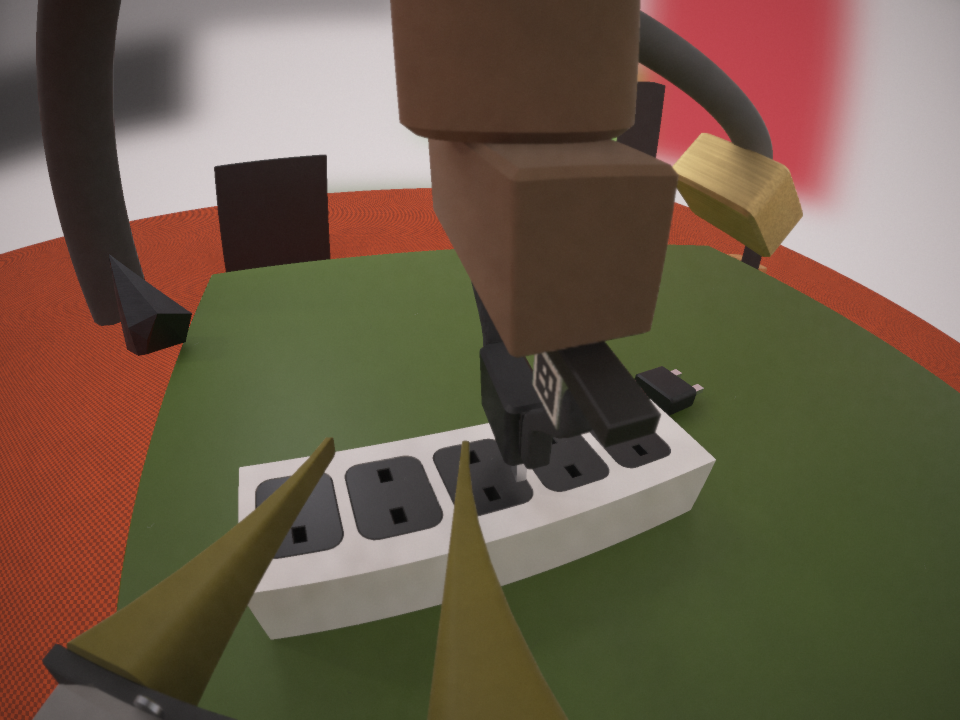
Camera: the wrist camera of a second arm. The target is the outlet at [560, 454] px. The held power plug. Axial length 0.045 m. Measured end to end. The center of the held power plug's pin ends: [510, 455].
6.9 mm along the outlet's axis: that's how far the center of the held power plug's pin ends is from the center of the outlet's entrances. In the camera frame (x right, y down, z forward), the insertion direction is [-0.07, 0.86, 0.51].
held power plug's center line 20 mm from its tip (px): [511, 421]
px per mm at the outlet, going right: 2.3
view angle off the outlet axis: 49.2°
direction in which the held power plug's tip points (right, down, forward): [0.03, 0.78, 0.62]
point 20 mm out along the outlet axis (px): [568, 418]
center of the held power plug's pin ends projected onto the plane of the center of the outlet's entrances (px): [508, 467]
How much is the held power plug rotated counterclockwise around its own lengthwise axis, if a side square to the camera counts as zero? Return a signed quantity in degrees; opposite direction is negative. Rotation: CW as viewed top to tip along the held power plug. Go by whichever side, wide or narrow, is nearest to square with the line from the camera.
18.6
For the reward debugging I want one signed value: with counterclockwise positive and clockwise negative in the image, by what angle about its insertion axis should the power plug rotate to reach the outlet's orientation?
7.2°
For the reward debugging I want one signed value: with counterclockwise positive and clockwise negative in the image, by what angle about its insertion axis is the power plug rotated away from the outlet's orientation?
-7.2°
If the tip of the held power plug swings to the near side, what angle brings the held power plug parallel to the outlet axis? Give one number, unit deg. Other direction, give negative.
8.9
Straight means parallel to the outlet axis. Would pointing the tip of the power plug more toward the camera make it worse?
No
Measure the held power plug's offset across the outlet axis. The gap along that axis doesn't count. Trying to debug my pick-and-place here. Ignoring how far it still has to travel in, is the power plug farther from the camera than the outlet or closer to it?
Closer
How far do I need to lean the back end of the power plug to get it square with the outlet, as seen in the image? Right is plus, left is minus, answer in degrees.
3.6°
